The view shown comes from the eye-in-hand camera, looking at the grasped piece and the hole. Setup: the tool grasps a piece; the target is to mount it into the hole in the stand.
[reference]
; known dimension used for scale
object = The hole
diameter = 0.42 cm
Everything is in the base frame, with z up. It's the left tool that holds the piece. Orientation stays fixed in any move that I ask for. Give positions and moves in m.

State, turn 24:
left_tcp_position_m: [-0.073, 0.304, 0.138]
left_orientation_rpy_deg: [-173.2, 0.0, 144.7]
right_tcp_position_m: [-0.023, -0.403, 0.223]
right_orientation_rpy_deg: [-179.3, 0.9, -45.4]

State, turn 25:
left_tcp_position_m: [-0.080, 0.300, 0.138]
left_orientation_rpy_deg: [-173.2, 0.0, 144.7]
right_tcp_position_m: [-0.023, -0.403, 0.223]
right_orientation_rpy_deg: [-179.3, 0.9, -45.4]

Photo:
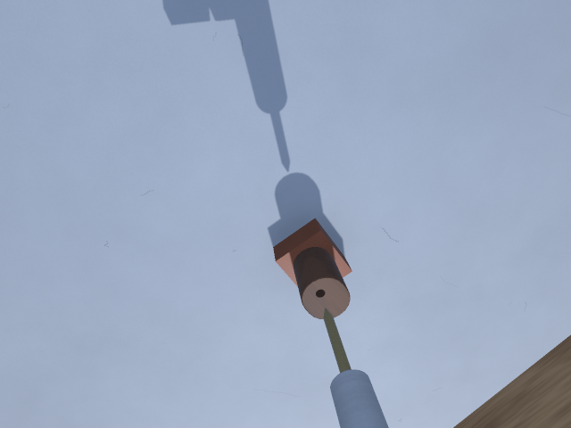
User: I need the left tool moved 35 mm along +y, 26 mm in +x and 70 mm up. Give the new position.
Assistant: [-0.054, 0.335, 0.208]
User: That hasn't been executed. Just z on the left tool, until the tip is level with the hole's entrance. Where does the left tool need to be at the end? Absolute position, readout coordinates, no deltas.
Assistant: [-0.080, 0.300, 0.128]
